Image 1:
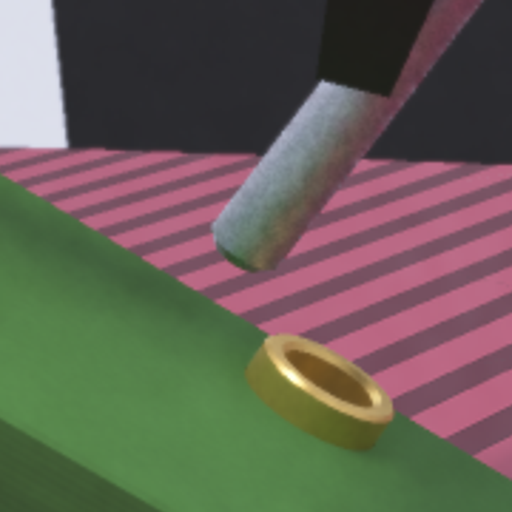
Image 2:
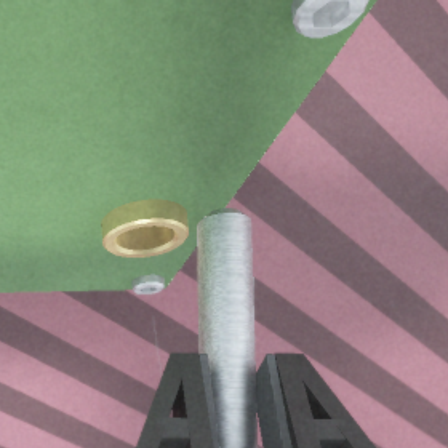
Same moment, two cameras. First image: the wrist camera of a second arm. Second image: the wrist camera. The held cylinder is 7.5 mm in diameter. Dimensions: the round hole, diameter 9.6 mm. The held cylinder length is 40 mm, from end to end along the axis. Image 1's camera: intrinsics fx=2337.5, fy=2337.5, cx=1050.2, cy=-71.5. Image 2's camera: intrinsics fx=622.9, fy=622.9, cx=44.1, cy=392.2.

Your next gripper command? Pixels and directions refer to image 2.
Tilt the held cylinder's tail end 5 degrees to the right, pivoting on its tip. Shift the held cylinder 12 mm to the left and 10 mm further from the camera. Then guide it straight in.
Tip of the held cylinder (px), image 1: (237,256)
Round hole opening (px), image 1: (332,374)
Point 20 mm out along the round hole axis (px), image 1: (452,200)
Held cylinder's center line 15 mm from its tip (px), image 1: (329,135)
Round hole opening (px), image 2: (145,241)
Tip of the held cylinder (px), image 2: (223,215)
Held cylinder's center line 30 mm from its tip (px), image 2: (228,424)
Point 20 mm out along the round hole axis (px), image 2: (156,359)
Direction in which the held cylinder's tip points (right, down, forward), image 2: [0.03, -0.99, 0.16]
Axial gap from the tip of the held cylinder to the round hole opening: 3 mm
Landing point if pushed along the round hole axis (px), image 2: (221,198)
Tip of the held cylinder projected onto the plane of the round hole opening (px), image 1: (221,278)

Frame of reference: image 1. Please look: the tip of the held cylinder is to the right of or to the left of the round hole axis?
Left

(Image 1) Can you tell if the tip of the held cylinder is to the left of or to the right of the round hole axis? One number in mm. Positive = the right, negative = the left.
-14
